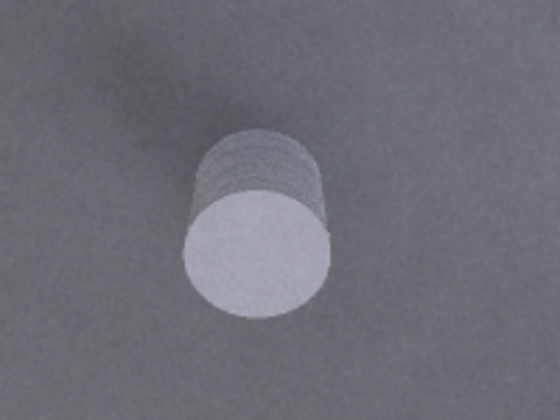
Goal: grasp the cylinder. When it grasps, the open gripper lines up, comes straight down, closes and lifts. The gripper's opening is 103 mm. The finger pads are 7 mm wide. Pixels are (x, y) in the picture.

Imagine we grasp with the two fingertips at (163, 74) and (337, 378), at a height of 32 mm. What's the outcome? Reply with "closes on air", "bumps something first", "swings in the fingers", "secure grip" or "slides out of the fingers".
secure grip
